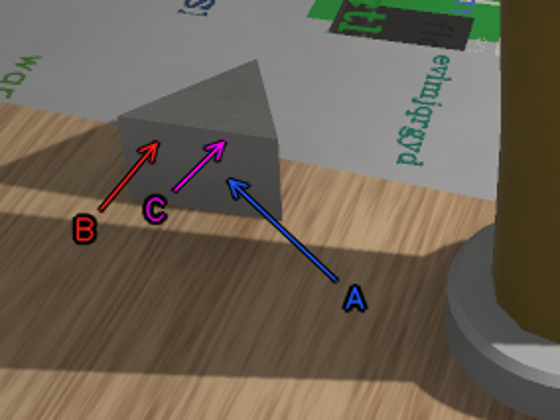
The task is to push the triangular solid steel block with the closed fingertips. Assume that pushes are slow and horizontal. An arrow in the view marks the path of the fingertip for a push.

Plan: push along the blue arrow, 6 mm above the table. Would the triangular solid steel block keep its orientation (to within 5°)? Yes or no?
No
